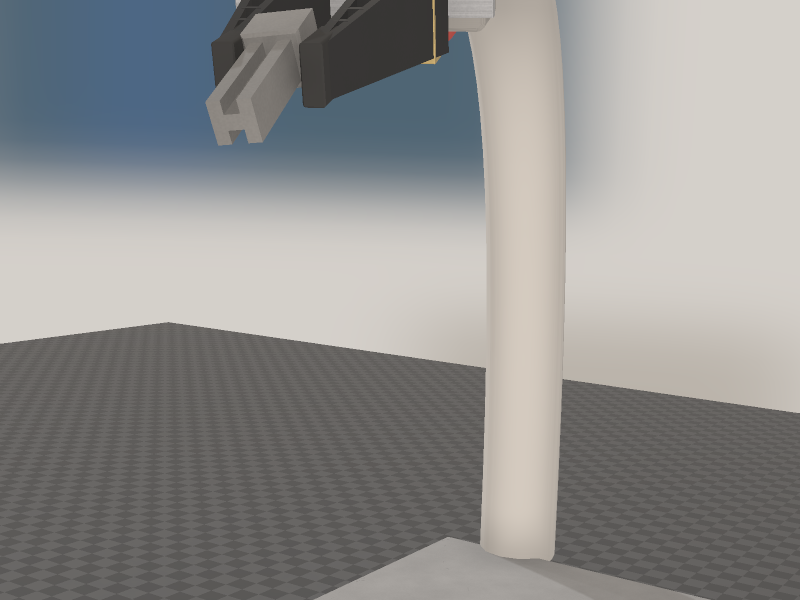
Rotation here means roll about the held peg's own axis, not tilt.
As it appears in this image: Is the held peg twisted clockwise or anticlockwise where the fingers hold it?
anticlockwise
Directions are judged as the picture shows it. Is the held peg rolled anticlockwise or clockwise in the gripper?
anticlockwise
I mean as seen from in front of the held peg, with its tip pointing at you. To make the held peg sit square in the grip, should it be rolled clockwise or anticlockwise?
clockwise
